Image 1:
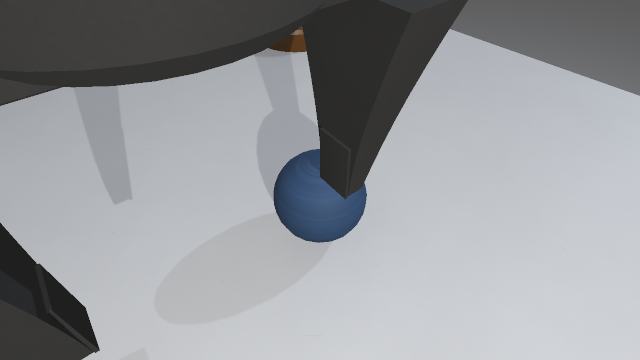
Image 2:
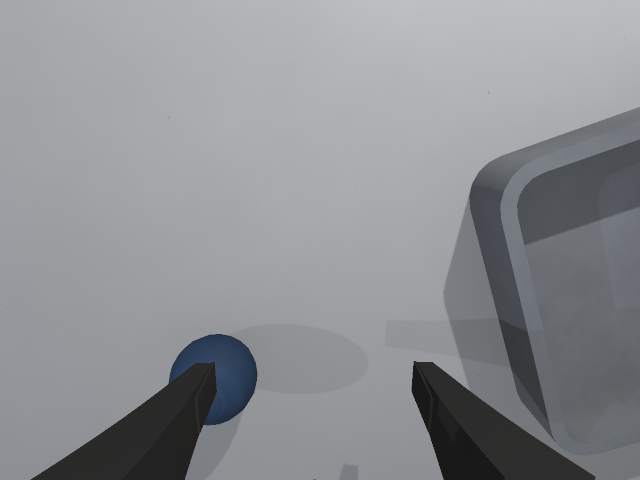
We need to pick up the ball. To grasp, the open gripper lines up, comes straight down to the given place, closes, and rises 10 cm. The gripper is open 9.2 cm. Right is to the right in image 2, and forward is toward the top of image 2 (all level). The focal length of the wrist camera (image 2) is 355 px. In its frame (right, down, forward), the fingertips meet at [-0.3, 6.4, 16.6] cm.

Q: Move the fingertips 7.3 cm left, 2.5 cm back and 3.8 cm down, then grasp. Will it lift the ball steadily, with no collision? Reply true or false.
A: true

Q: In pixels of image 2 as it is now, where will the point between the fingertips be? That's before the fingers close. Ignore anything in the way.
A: [190, 376]

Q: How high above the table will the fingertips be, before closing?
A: 1.6 cm
